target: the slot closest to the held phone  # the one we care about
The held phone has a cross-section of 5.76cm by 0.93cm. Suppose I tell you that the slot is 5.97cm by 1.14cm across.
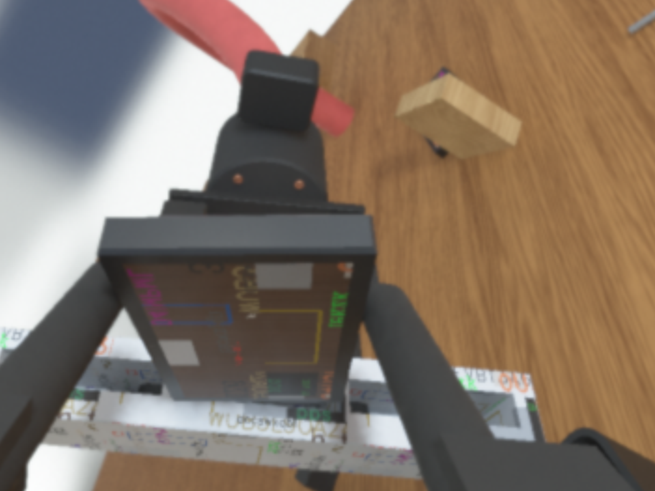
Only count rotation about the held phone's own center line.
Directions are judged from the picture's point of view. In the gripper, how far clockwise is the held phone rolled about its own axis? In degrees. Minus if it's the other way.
-3

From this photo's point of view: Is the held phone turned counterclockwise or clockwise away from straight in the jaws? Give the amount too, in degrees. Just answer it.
counterclockwise, 3°

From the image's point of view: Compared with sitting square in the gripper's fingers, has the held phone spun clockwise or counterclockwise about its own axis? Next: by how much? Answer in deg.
counterclockwise, 3°
